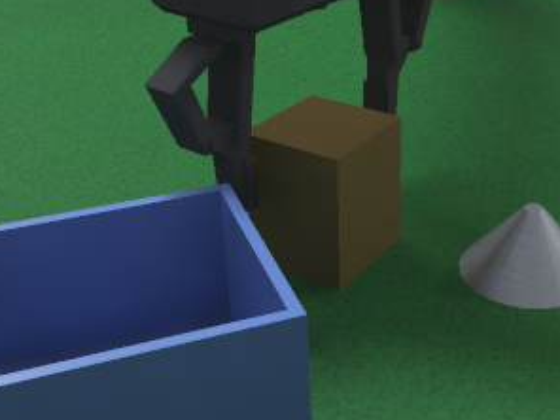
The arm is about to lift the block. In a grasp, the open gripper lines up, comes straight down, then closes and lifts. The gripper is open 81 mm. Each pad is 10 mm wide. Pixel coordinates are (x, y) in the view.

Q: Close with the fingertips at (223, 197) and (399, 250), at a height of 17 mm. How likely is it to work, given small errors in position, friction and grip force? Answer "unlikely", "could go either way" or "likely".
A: likely
